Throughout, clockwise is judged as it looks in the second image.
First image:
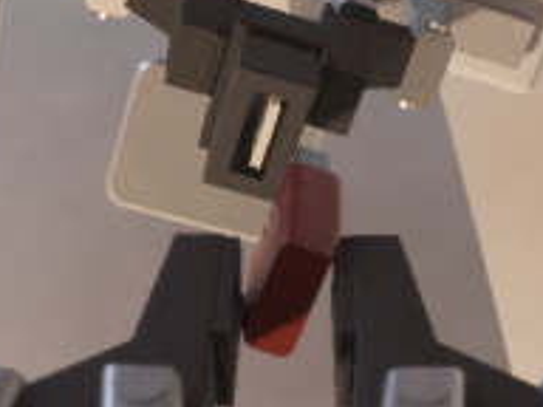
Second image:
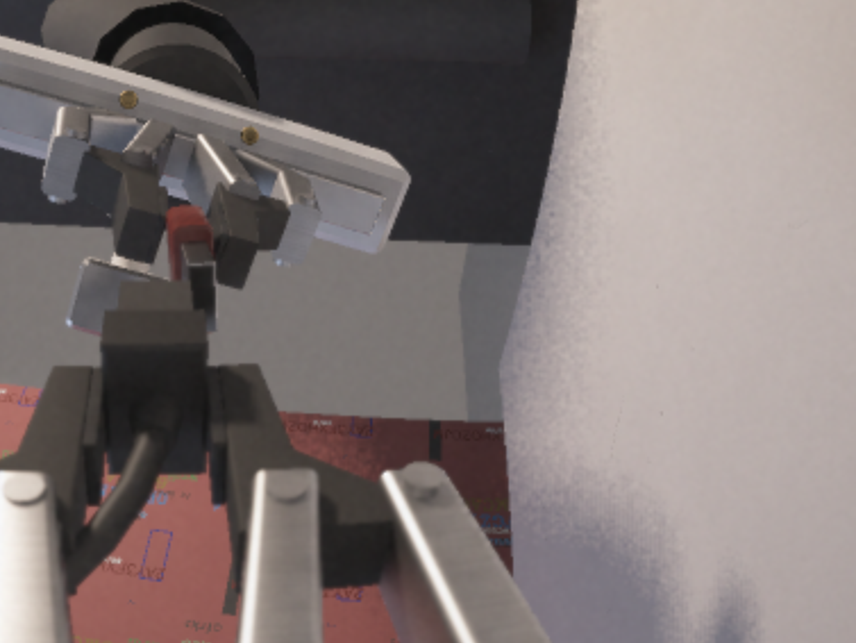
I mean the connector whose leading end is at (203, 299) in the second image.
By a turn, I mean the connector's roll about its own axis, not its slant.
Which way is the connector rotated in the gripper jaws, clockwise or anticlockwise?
anticlockwise
